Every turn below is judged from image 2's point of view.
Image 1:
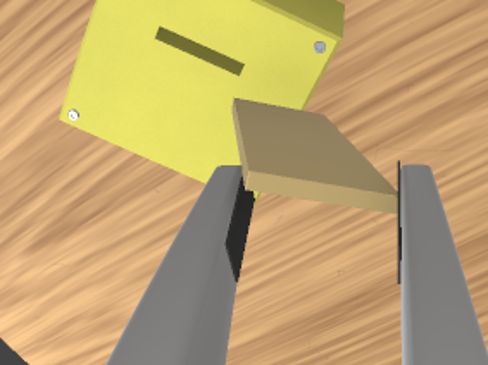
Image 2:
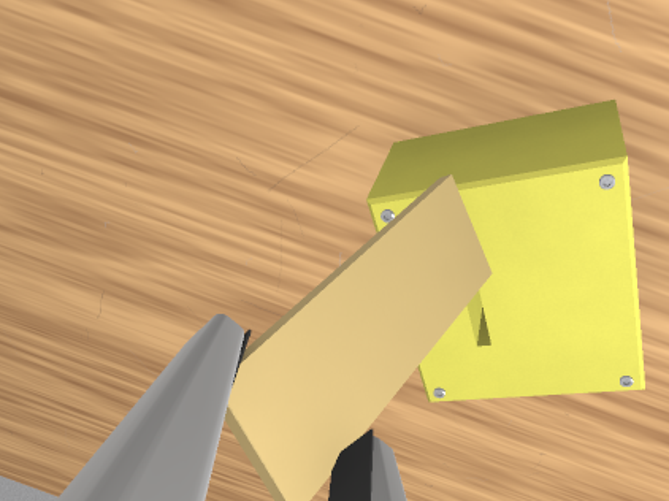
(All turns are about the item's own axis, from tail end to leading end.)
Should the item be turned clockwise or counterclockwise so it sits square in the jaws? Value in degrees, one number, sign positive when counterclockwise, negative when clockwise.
14
